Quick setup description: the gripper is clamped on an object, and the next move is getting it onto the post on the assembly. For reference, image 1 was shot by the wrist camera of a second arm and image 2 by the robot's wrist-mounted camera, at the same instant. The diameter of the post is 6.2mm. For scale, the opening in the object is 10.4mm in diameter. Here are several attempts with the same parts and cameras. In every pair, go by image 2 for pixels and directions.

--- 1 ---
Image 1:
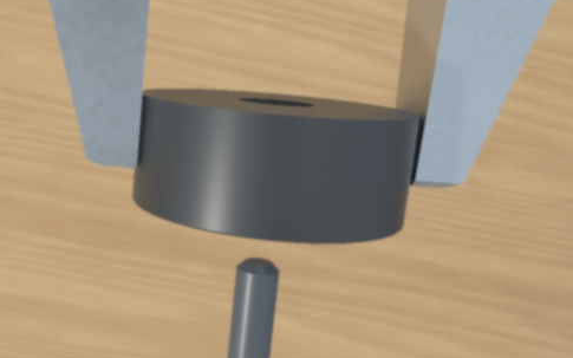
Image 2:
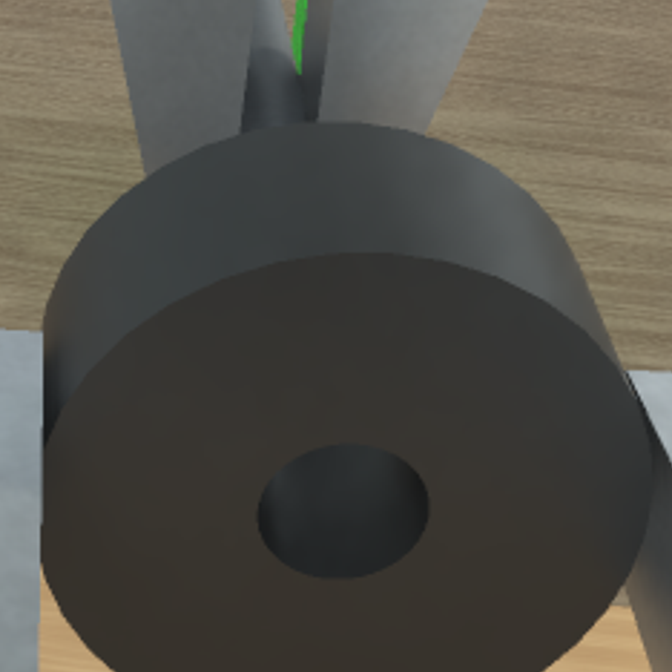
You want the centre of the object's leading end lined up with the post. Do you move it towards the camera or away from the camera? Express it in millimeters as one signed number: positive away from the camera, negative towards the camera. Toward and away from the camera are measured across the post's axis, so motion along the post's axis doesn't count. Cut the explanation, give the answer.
0.0
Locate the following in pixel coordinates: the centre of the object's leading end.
(314, 359)
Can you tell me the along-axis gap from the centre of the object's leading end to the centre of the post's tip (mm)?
7.8 mm

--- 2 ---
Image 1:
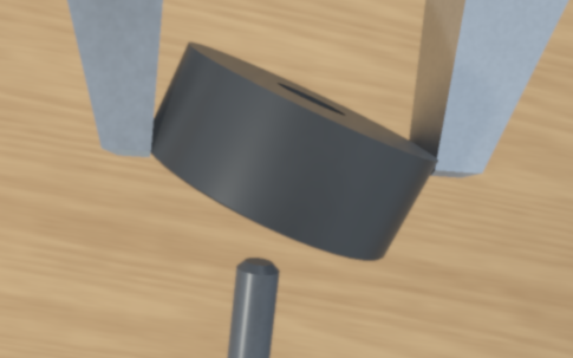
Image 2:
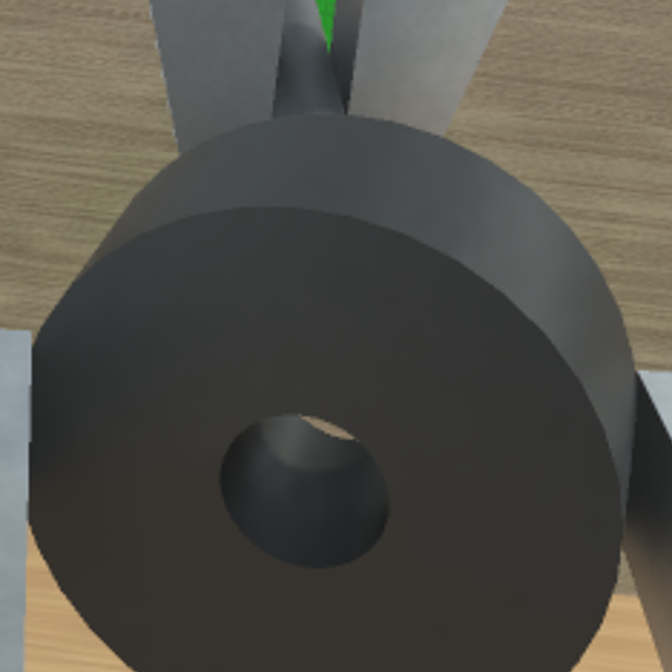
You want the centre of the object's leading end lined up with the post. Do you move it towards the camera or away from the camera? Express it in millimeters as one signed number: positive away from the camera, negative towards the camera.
-2.2
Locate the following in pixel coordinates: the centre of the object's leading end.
(350, 371)
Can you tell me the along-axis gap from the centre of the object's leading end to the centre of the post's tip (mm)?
9.4 mm

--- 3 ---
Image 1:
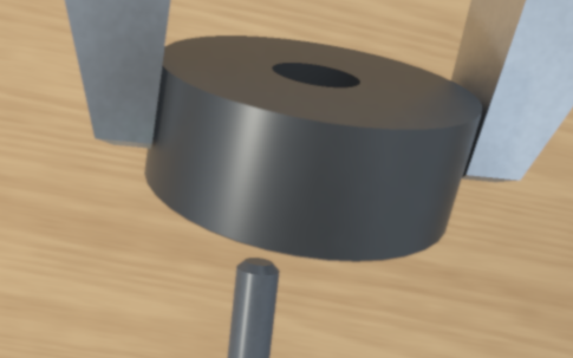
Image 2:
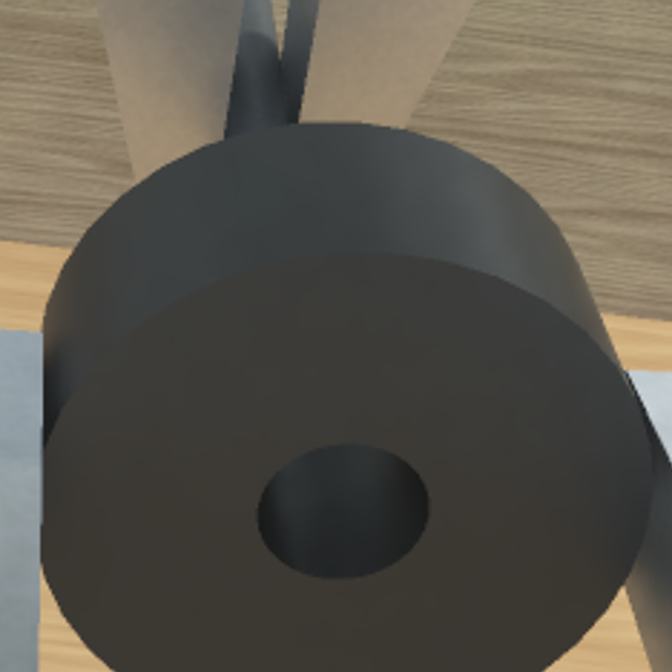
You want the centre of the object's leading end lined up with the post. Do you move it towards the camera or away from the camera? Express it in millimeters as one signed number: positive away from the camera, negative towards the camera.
10.9
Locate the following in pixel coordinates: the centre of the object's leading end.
(314, 359)
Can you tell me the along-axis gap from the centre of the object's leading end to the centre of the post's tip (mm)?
12.7 mm
